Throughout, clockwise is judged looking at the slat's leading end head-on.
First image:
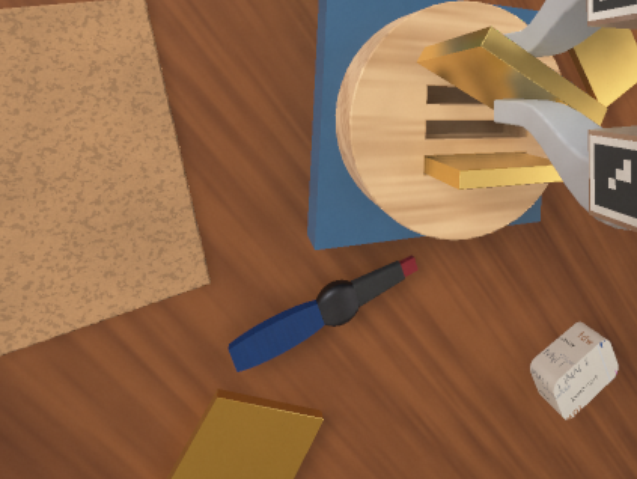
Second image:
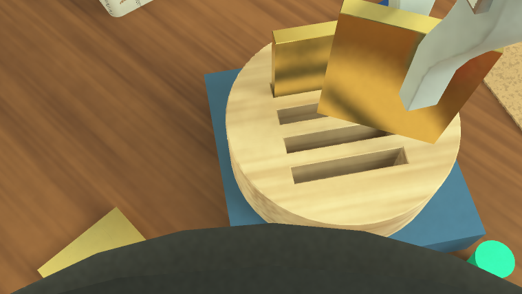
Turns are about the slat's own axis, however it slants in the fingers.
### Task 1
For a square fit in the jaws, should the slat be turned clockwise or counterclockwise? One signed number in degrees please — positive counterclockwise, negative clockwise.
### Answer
-31
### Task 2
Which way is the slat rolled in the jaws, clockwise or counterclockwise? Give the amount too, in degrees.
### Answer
counterclockwise, 31°
